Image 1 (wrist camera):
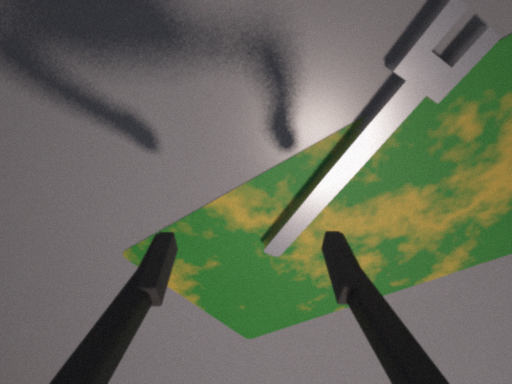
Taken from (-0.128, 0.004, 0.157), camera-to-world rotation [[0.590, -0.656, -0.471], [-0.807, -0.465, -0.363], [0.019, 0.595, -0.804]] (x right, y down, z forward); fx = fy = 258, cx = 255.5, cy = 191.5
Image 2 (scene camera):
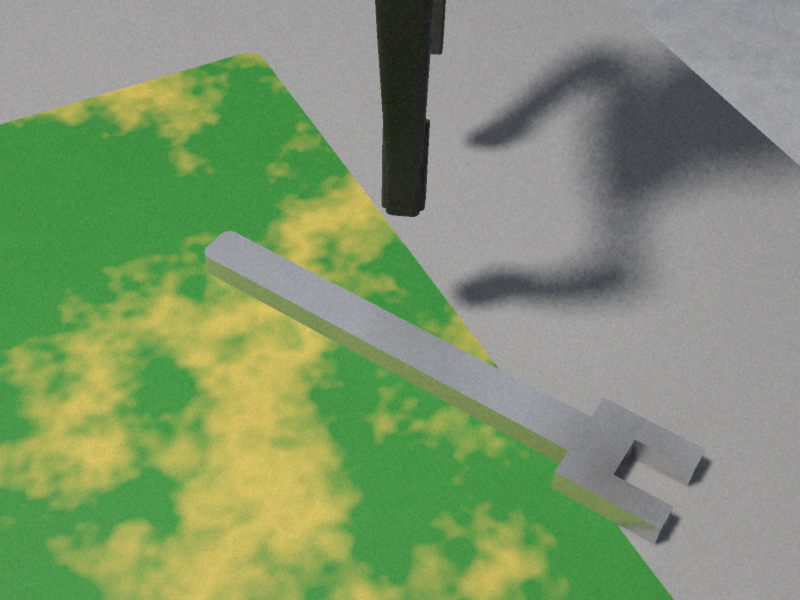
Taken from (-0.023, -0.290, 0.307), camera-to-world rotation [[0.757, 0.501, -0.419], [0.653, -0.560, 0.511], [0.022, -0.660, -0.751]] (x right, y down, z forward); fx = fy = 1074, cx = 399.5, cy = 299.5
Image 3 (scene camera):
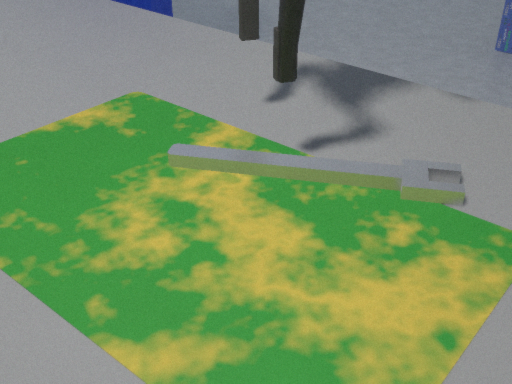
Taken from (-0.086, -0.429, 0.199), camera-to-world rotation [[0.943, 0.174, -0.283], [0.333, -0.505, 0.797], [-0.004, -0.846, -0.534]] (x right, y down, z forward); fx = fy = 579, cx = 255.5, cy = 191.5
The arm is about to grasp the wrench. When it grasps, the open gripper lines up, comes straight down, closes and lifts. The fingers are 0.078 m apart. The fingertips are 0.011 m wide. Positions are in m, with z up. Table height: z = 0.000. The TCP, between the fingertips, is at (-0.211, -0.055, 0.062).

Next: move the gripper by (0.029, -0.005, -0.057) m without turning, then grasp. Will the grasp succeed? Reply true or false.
false
